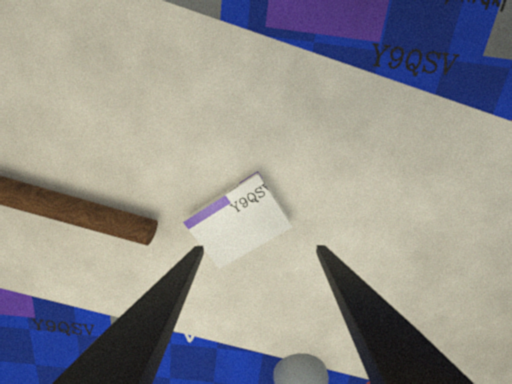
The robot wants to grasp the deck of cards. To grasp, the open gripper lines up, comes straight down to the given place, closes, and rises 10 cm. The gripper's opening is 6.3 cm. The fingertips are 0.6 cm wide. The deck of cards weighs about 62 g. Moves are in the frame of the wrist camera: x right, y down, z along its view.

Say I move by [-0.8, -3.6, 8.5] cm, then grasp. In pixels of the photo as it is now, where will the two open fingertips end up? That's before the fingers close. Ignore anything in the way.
[215, 188] and [284, 187]

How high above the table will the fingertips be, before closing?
0.8 cm

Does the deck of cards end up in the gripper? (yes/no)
no

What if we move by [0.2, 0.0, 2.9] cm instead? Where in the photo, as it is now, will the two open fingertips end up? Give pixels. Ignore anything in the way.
[216, 239] and [308, 238]

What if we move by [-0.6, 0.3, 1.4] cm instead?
[198, 249] and [300, 248]

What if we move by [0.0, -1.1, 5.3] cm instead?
[218, 218] and [299, 218]

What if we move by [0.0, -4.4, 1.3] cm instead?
[208, 173] and [311, 172]

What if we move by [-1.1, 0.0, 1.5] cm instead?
[191, 243] and [292, 243]

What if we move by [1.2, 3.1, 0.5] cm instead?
[226, 299] and [335, 299]

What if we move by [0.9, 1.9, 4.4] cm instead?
[228, 260] and [313, 260]

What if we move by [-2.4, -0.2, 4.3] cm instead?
[184, 232] and [269, 232]
